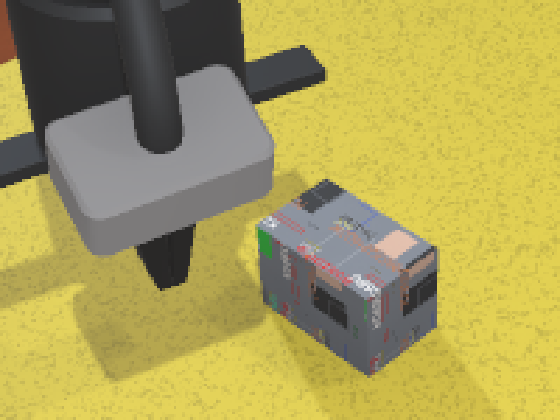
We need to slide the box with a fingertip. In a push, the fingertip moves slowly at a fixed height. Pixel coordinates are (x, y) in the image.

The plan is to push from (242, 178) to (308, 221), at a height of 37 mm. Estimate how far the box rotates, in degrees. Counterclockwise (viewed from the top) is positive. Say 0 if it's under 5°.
0
